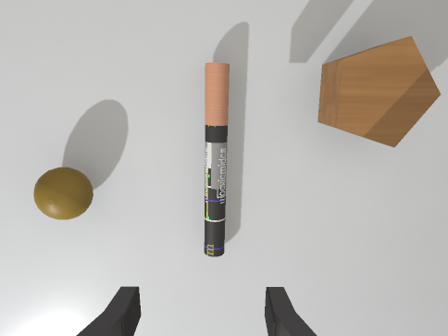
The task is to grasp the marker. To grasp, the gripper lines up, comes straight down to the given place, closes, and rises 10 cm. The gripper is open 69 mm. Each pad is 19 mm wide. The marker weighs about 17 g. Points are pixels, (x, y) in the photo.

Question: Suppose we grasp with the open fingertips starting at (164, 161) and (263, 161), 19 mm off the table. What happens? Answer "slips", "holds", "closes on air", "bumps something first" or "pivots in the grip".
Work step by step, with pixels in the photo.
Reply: Way in: clear.
Between the pads: nothing. They close 3 mm short of it.
Answer: closes on air
